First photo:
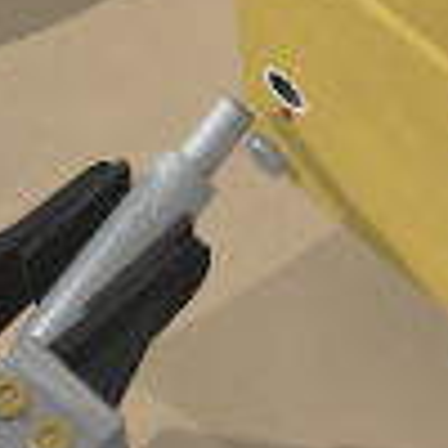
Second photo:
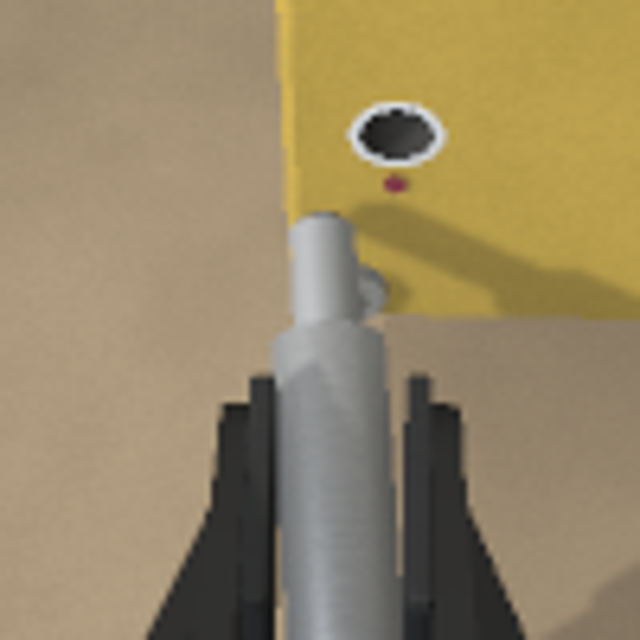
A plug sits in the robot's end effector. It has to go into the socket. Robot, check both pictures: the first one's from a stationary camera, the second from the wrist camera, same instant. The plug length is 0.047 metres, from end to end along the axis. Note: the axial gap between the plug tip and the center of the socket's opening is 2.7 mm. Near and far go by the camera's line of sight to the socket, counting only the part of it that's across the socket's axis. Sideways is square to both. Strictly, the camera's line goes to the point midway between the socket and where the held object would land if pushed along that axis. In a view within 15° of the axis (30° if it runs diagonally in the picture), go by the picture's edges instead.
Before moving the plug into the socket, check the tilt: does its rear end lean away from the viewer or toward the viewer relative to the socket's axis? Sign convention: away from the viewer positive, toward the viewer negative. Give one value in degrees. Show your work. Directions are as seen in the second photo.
If it were straight, the plug would be seen about 50° from end-on
It's seen about 63° from end-on
Its rear end leans 63 - 50 = 13° away from the viewer, so its tip points toward the viewer
=> 13
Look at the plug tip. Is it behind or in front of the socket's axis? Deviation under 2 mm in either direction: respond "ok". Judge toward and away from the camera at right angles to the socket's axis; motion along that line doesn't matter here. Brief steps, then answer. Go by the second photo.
The second photo: tip at (321, 221), socket at (396, 135)
The first photo: tip at (240, 106), socket at (285, 90)
Let g be the gap along the axis, d the offset away from the second photo's camera, and s the offset to the right in the second photo
s ≈ -6.0 mm
In the second photo it looks 7.2 mm out along the axis: 0.73 g + 0.68 d + 0.02 s = 7.2
In the first photo it looks 5.9 mm out along the axis: 0.94 g + 0.32 d - 0.14 s = 5.9
Solving: g = 2.7 mm, d = 7.9 mm
=> Behind
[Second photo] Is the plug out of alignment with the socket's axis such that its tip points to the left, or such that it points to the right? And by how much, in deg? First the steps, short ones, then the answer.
Tip at (321, 221)
30 mm back along its center line: (341, 571)
If it were straight, that would be at (311, 540)
The difference has a component of 29.8 px to the right
At about 13.34 px/mm, that's 29.8 / 13.34 = 2.2 mm
Its rear end leans asin(2.2 / 30) = 4° that way, so its tip points to the left
=> Left, 4°
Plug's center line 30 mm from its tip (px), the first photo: (100, 283)
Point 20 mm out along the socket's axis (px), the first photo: (178, 188)
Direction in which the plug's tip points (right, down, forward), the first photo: [0.63, -0.73, 0.26]
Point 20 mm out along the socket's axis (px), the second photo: (397, 336)
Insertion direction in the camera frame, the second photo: [0.01, -0.88, 0.48]
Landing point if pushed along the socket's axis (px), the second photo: (322, 197)
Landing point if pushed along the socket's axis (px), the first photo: (255, 93)
